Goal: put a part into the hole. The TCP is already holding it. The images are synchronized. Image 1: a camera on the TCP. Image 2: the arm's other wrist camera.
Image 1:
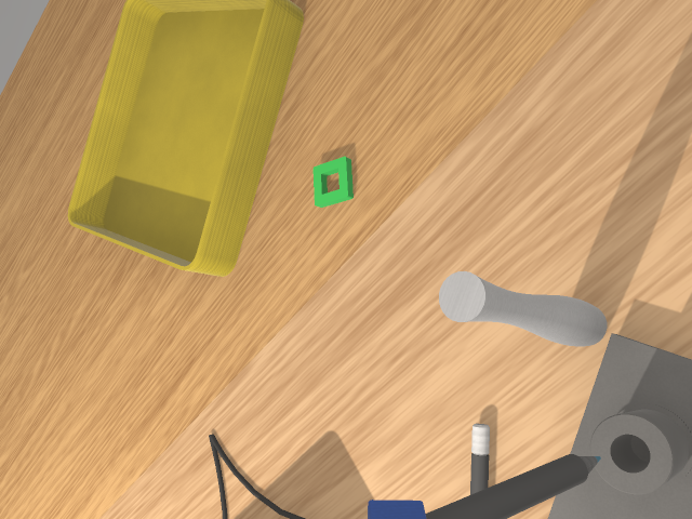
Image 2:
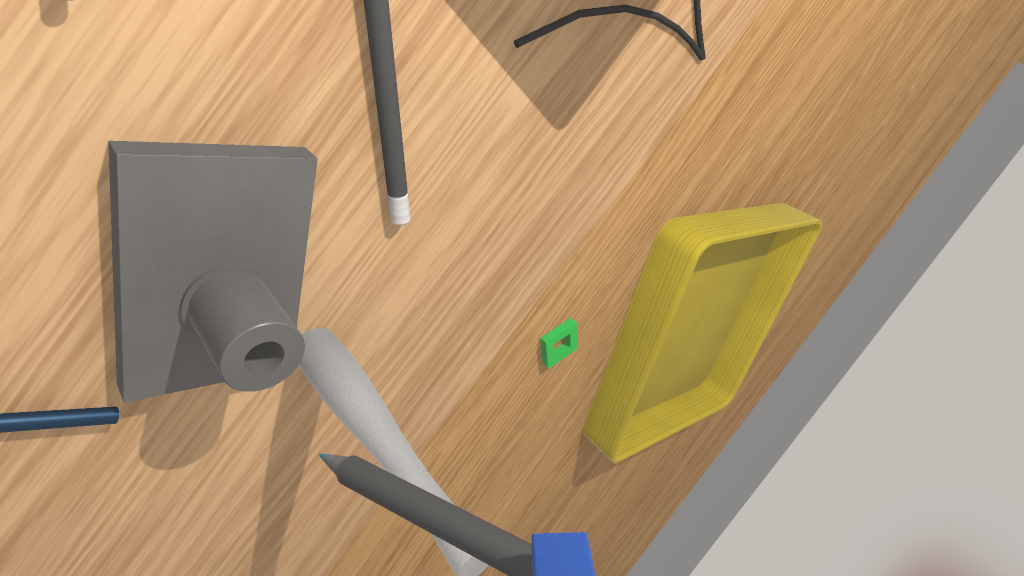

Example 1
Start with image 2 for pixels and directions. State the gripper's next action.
Swing the part's rear end 20° left and 9° to the far side, pivoting on its leading end. Move the part 0.28 cm to the near side. Then slide it straight in.
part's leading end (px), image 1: x=599, y=457
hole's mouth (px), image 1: x=629, y=453
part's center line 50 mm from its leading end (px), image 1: x=478, y=511
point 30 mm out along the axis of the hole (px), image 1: x=607, y=463
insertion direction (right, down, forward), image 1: [0.60, 0.15, 0.79]
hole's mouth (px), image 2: x=264, y=358
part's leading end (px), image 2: x=320, y=454
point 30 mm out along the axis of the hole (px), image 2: x=303, y=418
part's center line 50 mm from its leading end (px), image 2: x=461, y=528
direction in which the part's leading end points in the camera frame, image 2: [-0.82, -0.20, 0.54]
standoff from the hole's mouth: 4.18 cm
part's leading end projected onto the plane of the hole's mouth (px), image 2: x=263, y=366
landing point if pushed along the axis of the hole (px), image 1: x=632, y=444
